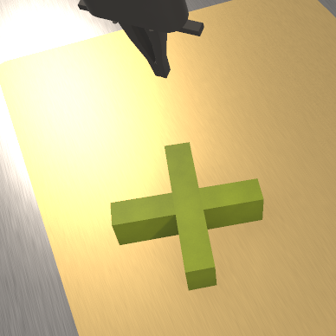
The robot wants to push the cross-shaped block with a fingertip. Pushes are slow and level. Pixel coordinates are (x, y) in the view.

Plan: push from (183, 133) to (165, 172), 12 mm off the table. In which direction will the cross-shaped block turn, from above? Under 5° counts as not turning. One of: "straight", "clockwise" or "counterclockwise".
counterclockwise
